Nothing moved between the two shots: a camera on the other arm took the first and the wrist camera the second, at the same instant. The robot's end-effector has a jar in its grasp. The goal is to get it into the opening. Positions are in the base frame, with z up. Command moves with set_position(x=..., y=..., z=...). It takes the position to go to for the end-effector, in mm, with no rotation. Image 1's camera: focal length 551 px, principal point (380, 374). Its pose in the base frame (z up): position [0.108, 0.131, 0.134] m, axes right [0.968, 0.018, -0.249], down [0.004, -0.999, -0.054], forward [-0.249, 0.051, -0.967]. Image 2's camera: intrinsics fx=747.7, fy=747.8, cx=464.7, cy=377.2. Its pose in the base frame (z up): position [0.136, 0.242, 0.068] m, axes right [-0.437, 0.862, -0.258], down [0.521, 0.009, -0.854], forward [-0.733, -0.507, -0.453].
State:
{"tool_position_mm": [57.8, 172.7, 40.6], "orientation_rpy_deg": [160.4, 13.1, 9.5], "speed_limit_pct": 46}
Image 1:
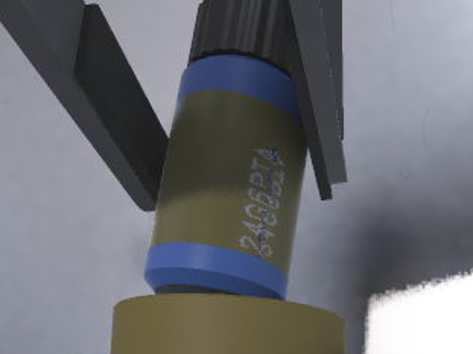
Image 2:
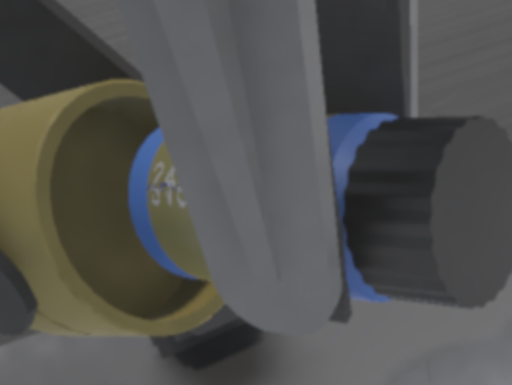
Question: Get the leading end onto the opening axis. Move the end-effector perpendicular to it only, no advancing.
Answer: set_position(x=62.1, y=172.7, z=40.6)
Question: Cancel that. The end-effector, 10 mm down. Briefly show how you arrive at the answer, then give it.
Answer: Now at [57.8, 172.7, 40.6]
Move by [0.0, 0.0, -10.0]
x: 57.8 + 0.0 = 57.8
y: 172.7 + 0.0 = 172.7
z: 40.6 - 10.0 = 30.6
Final answer: set_position(x=57.8, y=172.7, z=30.6)
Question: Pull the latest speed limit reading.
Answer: 46%
